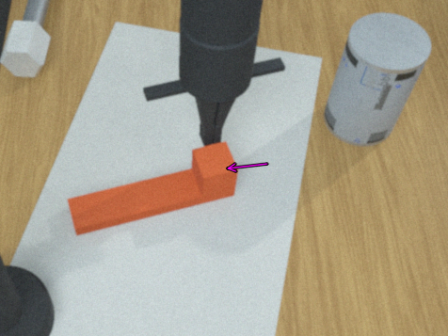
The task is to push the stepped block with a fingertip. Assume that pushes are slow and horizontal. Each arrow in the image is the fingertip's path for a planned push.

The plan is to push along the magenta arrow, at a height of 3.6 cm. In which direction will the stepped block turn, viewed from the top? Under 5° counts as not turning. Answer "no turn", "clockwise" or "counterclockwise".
no turn
